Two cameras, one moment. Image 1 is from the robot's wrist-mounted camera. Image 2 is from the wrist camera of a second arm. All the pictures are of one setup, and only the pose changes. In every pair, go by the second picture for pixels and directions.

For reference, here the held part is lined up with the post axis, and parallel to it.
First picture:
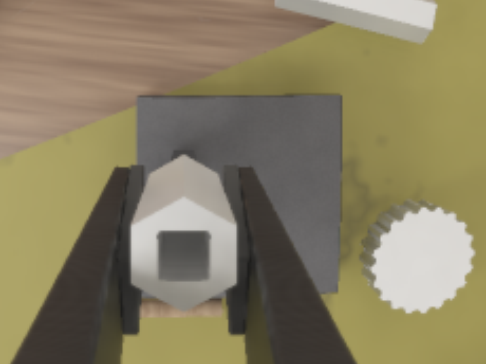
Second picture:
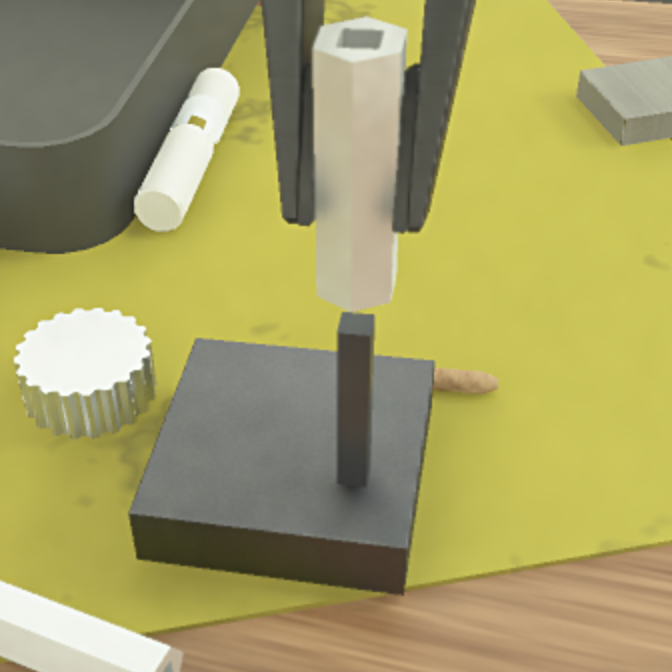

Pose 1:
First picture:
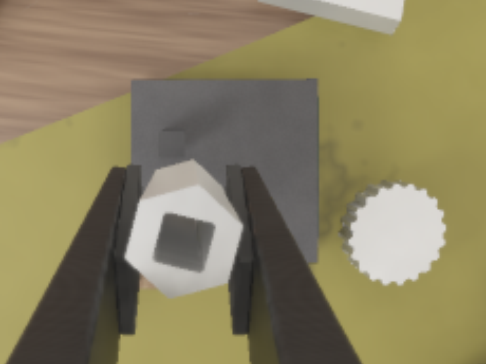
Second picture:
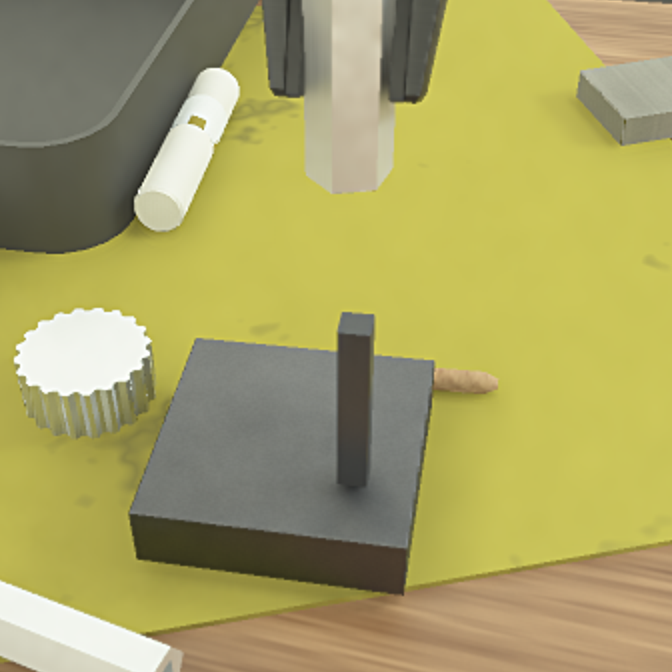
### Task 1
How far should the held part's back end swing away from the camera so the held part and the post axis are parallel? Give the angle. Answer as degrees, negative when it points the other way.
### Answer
0.0
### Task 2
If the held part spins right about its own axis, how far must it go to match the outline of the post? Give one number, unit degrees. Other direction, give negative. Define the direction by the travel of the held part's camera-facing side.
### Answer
14.1
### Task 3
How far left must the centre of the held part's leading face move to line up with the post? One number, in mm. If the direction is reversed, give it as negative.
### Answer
-1.6
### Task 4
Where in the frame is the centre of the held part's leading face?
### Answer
(349, 173)
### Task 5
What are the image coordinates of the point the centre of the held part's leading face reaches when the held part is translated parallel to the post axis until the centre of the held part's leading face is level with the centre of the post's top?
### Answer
(348, 292)
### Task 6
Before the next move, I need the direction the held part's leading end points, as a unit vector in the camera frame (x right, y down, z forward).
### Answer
[0.06, 0.72, 0.69]
